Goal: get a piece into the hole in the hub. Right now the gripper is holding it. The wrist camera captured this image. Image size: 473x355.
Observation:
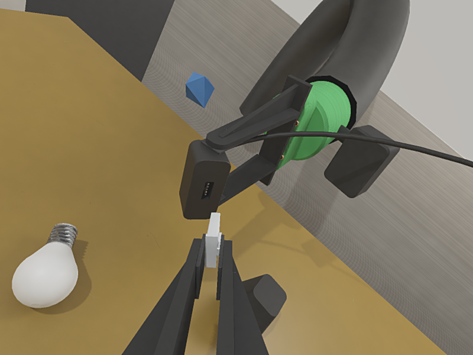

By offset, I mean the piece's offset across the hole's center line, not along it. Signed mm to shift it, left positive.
-1.2 mm
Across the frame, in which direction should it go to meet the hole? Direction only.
right
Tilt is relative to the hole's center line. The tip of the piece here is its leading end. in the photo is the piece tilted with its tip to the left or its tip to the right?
right
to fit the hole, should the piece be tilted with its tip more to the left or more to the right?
left
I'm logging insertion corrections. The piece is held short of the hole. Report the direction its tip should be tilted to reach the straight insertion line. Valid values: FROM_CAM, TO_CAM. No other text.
TO_CAM
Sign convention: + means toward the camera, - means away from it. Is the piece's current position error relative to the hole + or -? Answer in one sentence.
The error is -.
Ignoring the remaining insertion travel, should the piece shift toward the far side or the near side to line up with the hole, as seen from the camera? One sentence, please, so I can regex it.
It should shift toward the near side.
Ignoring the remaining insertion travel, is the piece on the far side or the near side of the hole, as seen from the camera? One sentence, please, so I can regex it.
It is on the far side.
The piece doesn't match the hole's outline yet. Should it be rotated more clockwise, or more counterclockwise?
It should be rotated more clockwise.
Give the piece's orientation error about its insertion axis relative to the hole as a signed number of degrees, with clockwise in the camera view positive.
-9°
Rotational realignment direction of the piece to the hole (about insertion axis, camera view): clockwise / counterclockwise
clockwise
